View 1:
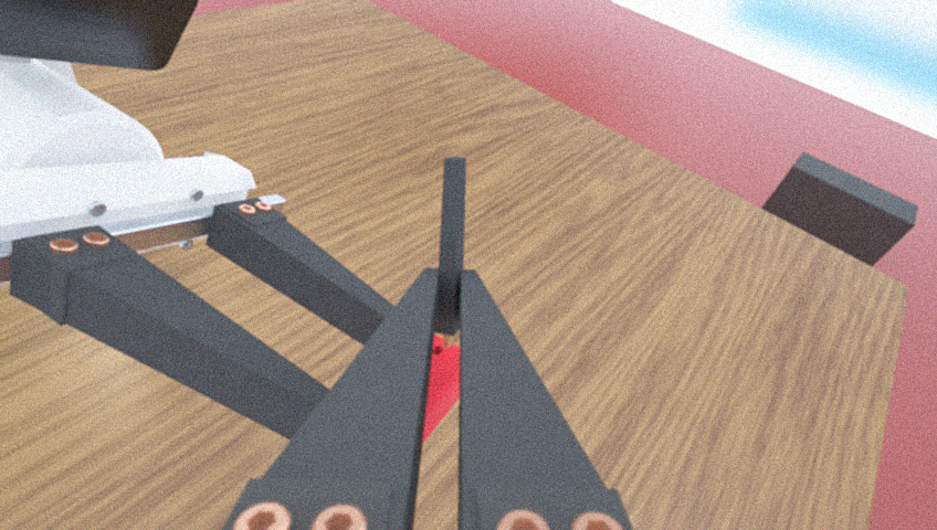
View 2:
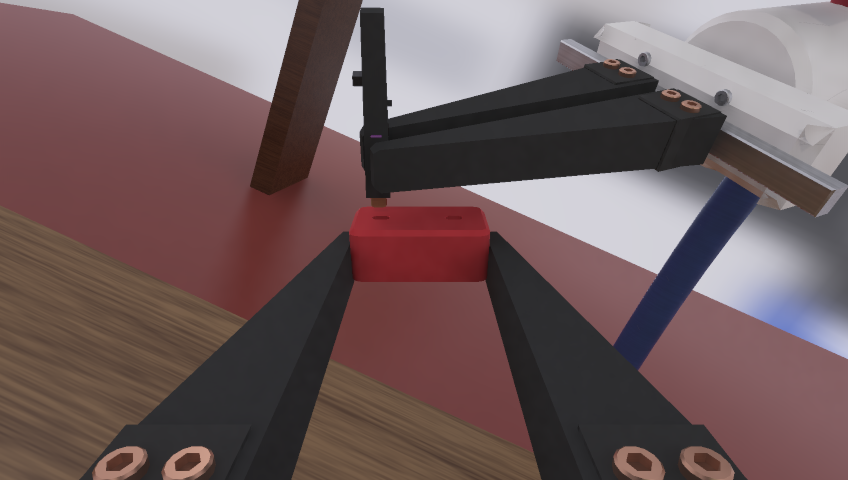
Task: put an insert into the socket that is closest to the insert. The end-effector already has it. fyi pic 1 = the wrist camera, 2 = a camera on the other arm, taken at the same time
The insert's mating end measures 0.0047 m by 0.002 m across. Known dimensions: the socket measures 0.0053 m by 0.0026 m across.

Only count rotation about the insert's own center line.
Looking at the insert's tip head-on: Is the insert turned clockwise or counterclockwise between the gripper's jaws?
counterclockwise
